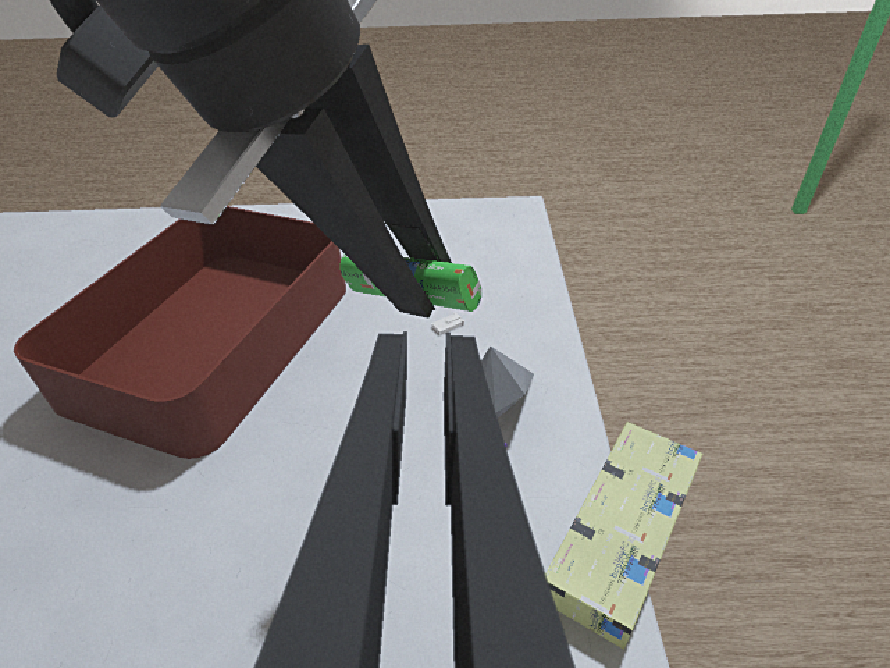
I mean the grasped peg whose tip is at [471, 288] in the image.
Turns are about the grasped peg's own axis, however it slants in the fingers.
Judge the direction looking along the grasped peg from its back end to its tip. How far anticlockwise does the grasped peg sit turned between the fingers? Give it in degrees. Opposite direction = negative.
8.4

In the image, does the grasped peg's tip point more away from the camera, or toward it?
Toward
